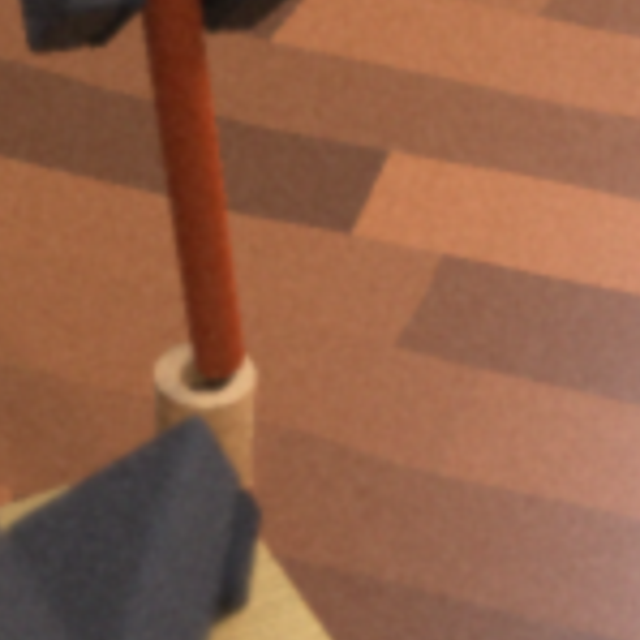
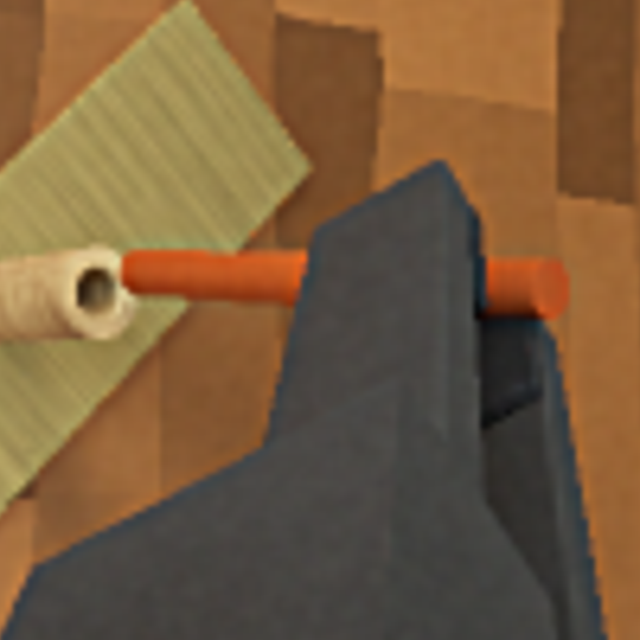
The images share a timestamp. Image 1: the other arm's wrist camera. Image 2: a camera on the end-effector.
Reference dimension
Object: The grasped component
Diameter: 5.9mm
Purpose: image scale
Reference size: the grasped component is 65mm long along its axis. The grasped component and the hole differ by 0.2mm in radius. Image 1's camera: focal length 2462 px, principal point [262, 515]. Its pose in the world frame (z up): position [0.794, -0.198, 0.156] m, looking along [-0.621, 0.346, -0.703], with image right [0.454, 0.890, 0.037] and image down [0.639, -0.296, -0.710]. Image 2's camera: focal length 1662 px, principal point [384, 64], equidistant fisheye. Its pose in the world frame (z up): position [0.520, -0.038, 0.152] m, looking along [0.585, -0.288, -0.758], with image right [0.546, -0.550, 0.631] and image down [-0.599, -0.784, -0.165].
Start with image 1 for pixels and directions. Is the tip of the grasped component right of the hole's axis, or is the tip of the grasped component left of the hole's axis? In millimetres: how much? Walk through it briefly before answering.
Tip at [218, 359], hole at [205, 373]
Gap along the axis ≈ 5.0 mm
Pushed straight in, it lands at [217, 392]
Its miss has a component of 13.4 px right
Scale that way ≈ 8.71 px/mm
Offset = 13.4 / 8.71 = 1.5 mm
Final answer: Right, 1.5 mm
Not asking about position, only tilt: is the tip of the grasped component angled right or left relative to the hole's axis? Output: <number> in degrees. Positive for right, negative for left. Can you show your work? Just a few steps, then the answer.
Tip at [218, 359]
30 mm back along its center line: [191, 160]
If it were straight, that would be at [226, 142]
The difference has a component of 34.2 px left
At about 9.62 px/mm, that's 34.2 / 9.62 = 3.6 mm
Its tail end leans asin(3.6 / 30) = 7° that way, so its tip points right
Final answer: +7
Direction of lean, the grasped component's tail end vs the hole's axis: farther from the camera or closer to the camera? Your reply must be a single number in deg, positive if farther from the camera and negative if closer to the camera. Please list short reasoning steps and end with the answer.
If it were straight, the grasped component would be seen about 49° from end-on
It's seen about 44° from end-on
Its tail end leans 49 - 44 = 5° closer to the camera, so its tip points farther from the camera
Final answer: -5
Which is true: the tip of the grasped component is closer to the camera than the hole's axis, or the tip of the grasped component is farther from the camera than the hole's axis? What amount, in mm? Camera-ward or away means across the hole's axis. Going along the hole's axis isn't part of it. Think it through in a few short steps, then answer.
Image 1: tip at [218, 359], hole at [205, 373]
Image 2: tip at [137, 272], hole at [99, 292]
Let g be the gap along the axis, d the offset away from image 1's camera, and s the offset to the right in image 1
s ≈ 1.5 mm
In image 1 it looks 1.6 mm out along the axis: 0.75 g + 0.66 d = 1.6
In image 2 it looks 5.0 mm out along the axis: 0.49 g - 0.86 d - 0.14 s = 5.0
Solving: g = 5.0 mm, d = -3.2 mm
Final answer: Closer, 3.2 mm
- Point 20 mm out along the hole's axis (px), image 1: [208, 236]
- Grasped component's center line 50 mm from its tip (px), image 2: [435, 285]
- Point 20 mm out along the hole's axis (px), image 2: [184, 283]
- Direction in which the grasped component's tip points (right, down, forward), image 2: [-0.72, 0.06, 0.69]
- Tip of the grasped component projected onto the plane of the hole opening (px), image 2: [117, 274]
